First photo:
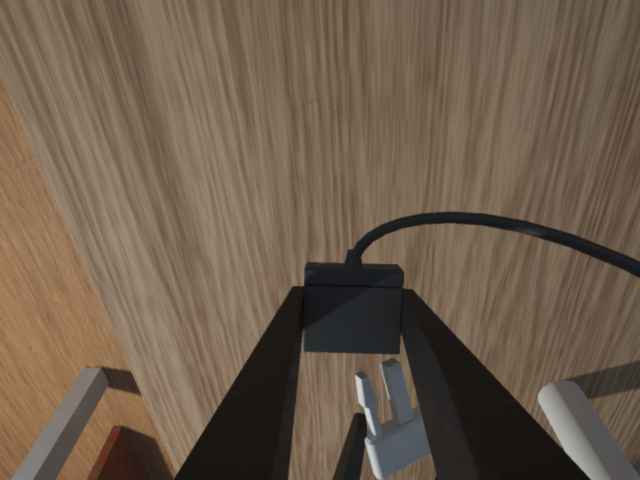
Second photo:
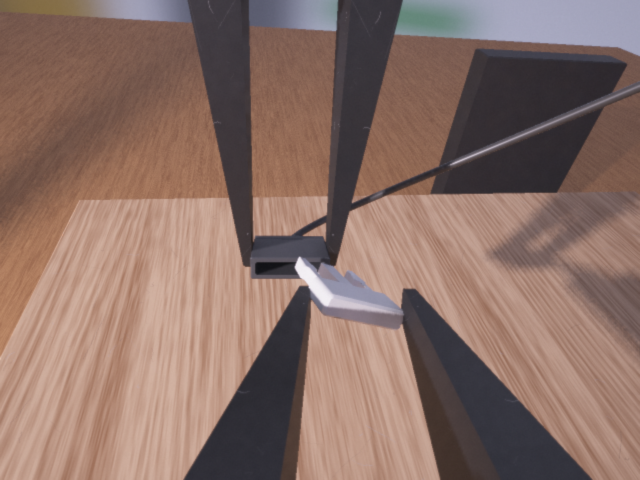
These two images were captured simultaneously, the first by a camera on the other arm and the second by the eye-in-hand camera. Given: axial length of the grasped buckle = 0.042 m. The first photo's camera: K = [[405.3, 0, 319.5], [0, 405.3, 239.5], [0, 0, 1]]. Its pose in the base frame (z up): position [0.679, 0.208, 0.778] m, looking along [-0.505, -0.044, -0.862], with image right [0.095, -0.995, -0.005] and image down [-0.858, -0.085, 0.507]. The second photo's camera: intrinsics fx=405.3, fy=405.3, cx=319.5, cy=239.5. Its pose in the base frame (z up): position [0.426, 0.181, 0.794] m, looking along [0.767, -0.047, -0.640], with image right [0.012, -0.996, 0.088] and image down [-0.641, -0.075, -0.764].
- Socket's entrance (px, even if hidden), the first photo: (350, 347)
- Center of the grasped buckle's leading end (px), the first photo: (389, 362)
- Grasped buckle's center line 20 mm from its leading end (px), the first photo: (400, 407)
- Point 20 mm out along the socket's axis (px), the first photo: (348, 394)
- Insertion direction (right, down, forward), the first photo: [0.02, -0.99, -0.17]
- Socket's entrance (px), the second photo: (290, 268)
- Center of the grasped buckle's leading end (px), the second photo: (324, 269)
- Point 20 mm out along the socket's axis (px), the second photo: (291, 287)
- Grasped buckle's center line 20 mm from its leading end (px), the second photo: (342, 288)
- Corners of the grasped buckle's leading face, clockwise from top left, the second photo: (299, 256), (352, 271), (348, 282), (294, 268)
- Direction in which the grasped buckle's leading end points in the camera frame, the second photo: [-0.36, -0.32, 0.88]
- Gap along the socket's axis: 4.9 mm
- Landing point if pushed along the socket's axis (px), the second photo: (323, 265)
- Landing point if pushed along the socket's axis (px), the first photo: (390, 350)

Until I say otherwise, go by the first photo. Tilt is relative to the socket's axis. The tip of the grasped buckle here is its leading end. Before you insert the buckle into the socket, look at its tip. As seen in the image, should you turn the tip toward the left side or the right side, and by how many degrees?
The right side, 16 degrees

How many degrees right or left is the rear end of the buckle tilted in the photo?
16° right.

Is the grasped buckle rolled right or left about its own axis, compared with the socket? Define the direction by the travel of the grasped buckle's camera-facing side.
Right

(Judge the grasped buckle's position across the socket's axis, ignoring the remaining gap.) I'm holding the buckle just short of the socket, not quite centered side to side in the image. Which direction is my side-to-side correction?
Leftward.

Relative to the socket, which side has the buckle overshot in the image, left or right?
Right

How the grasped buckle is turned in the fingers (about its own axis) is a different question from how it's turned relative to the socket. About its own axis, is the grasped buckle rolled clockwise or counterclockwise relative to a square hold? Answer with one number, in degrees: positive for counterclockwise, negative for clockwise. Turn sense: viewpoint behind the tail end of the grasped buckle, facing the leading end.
-23
